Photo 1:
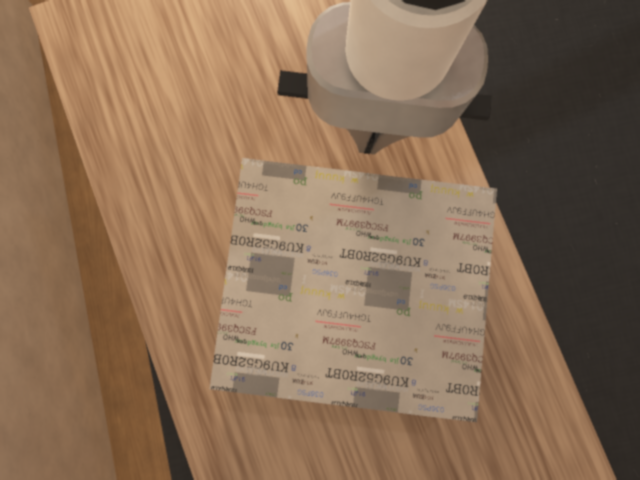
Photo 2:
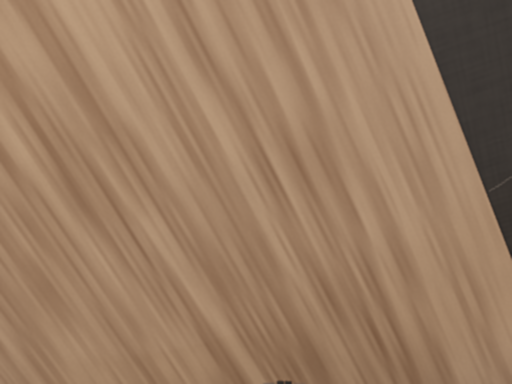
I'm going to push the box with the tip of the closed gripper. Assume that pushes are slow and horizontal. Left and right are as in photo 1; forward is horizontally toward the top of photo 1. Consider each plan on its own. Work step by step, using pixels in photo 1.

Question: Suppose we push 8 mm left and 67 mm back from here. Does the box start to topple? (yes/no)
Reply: Center of mass: (353, 288)
Path: (367, 146) to (357, 233)
The push is 35 mm up, and the edge of the base is 79 mm past the center of mass.
Tipping takes table friction over about 2.3, and most tables have less.
Answer: no

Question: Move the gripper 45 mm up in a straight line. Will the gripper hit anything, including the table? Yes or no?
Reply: Path of the gripper's tip: (367, 146) to (373, 127)
Height above the table: 35 mm to 80 mm
Nothing is in the way.
Answer: No
